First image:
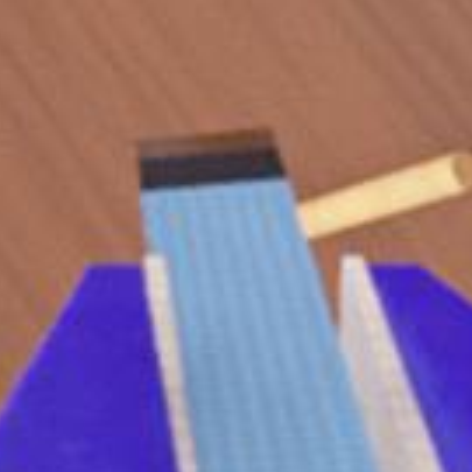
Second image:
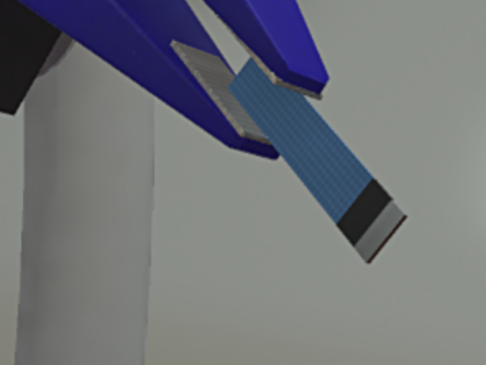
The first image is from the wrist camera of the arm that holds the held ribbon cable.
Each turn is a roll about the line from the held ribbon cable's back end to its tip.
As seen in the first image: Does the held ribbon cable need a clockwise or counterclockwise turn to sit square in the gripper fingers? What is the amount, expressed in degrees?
6° clockwise
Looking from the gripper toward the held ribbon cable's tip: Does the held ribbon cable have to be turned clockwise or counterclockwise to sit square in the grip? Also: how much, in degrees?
6° clockwise
